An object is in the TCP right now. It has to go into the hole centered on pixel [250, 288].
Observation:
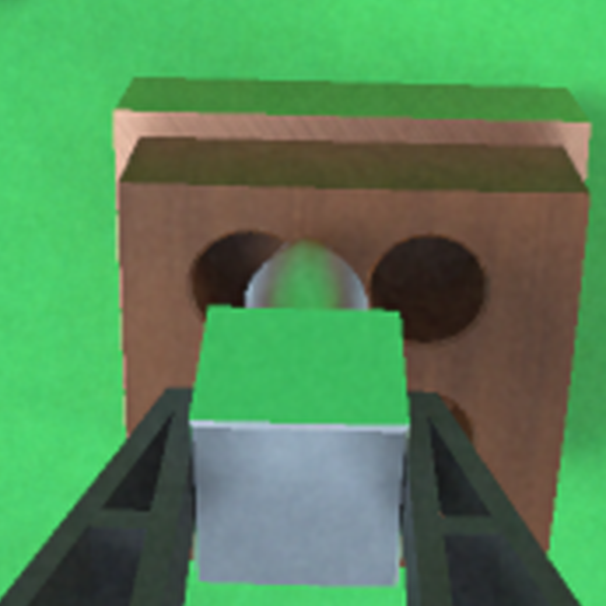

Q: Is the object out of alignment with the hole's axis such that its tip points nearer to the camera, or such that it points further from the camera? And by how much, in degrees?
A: 4.7° nearer

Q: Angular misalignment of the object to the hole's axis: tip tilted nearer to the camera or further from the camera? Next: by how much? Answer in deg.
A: 4.7° nearer

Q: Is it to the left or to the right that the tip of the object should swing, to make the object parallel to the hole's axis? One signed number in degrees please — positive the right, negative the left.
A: 0.4

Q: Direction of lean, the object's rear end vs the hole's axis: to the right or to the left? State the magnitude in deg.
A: 0.4° right

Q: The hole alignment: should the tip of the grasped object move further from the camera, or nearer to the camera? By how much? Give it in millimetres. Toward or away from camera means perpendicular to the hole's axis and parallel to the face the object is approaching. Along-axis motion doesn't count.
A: 5 mm further

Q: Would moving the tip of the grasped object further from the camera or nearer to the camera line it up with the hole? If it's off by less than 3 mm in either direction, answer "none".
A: further

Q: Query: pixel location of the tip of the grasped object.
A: [307, 269]

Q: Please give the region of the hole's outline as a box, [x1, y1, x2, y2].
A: [191, 234, 308, 340]

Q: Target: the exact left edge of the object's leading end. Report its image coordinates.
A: [271, 266]

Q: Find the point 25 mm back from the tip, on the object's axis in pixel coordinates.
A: [303, 357]

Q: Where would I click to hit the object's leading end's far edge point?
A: [304, 301]

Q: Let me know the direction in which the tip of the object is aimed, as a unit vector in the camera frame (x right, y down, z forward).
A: [0.01, -0.35, 0.94]

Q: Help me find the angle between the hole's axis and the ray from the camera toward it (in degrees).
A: 24.7

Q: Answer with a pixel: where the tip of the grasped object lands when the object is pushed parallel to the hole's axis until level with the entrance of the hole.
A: [307, 264]
